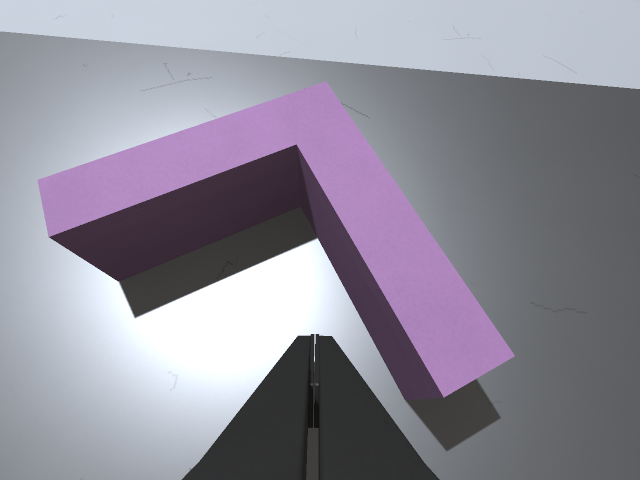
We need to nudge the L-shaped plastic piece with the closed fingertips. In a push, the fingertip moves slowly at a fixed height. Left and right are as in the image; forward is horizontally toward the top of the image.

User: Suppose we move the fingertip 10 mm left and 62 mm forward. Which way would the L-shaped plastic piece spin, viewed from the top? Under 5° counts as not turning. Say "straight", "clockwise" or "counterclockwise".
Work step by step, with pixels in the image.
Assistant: The push goes from [314, 351] to [284, 157].
In the image, it goes mostly up.
The center of mass is at [289, 218]. Projected to the push's height, it's at [290, 227].
The push's line passes through the center of mass.
Pushing up, through the center of mass, slides it with almost no turn.
Answer: straight
